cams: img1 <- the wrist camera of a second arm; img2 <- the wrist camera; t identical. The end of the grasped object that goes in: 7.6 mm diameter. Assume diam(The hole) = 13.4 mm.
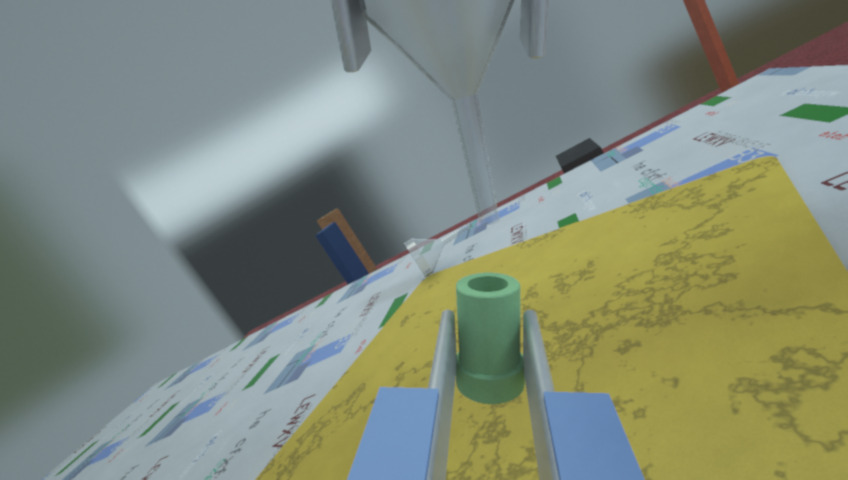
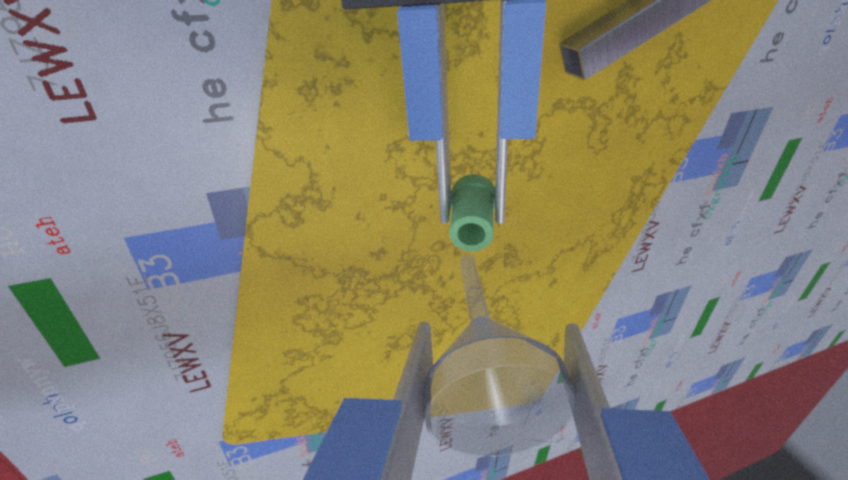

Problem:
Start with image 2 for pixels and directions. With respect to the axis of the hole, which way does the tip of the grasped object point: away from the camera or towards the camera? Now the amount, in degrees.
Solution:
3 degrees away

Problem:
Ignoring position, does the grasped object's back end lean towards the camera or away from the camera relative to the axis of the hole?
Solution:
towards

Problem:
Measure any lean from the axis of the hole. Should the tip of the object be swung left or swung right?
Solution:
It should be swung right.

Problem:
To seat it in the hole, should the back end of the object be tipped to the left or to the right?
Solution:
left

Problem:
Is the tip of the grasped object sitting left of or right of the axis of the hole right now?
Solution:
left

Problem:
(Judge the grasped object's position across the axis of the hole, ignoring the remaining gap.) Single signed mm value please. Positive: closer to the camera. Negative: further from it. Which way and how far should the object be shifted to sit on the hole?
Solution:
-1.5

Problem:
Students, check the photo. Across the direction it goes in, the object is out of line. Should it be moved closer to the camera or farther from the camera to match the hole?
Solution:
Farther
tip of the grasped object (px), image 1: [489, 221]
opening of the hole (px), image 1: [487, 283]
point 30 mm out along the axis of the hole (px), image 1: [485, 193]
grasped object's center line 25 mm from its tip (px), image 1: [473, 141]
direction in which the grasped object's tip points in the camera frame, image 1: [0.24, 0.93, 0.29]
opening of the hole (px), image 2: [471, 234]
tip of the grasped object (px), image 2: [467, 260]
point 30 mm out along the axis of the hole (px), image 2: [469, 276]
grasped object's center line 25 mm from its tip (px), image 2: [475, 299]
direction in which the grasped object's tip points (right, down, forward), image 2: [-0.05, -0.56, 0.82]
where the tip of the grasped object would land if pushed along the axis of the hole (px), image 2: [468, 231]
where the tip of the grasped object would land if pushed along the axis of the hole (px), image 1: [491, 285]

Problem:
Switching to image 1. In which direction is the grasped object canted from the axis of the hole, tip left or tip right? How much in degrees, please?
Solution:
10 degrees right

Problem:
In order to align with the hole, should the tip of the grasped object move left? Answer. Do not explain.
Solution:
yes

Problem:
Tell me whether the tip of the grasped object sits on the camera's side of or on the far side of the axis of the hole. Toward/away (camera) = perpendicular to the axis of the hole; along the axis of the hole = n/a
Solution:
camera's side

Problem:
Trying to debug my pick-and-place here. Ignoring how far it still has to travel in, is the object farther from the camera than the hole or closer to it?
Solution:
Closer

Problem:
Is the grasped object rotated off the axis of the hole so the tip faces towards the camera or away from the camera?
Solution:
away

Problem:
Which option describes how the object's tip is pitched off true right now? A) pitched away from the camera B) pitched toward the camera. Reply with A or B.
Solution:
A
